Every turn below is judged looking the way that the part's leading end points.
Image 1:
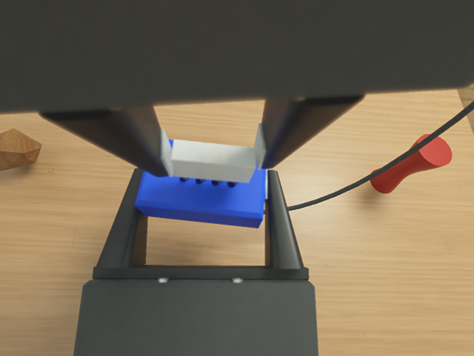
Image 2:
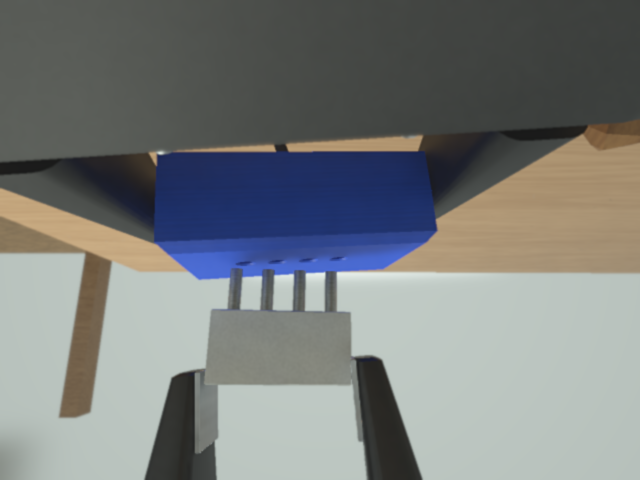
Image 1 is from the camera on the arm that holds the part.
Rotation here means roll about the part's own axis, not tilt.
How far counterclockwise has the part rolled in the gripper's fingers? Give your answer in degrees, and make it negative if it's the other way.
-8
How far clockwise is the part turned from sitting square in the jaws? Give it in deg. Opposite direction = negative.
8
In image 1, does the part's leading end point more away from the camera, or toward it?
Away
